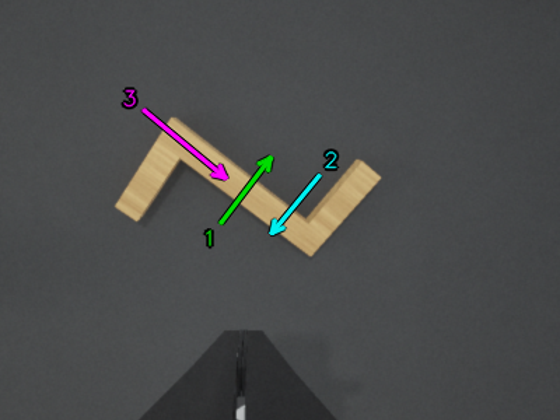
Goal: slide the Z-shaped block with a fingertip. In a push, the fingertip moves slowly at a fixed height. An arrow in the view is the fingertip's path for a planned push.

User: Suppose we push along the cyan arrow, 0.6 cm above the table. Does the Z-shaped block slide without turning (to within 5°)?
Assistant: No.
